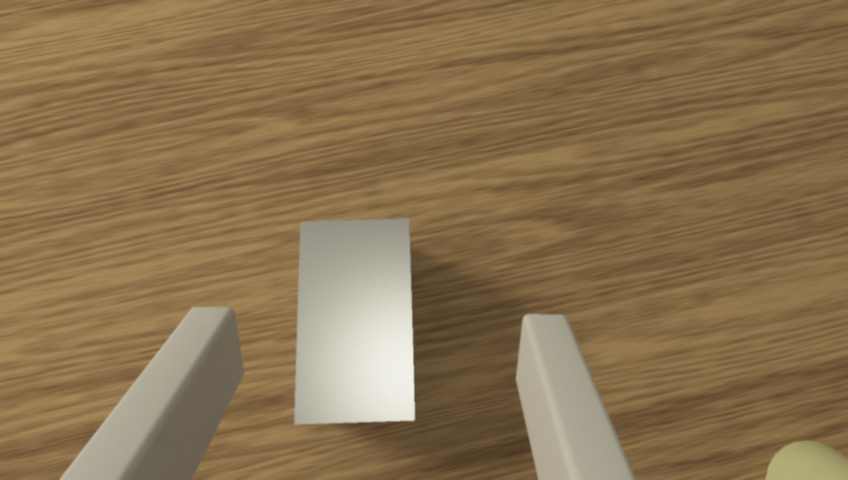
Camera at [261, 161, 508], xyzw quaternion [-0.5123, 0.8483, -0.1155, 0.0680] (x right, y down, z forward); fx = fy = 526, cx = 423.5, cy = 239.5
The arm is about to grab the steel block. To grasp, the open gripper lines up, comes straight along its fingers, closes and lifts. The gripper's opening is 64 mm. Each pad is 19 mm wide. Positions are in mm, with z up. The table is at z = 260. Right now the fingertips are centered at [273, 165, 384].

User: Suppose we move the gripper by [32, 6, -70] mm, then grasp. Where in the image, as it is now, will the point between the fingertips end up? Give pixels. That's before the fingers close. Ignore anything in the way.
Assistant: [341, 289]

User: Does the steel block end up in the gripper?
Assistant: No

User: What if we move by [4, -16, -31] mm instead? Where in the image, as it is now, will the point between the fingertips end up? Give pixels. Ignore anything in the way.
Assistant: [431, 312]

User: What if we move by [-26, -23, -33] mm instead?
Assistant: [499, 395]

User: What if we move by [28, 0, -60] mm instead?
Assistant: [357, 284]

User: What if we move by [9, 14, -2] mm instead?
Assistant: [309, 337]

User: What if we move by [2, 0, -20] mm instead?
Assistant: [381, 341]

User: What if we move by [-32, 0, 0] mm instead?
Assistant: [446, 477]

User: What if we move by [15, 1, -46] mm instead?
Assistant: [367, 313]

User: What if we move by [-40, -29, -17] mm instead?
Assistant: [558, 437]
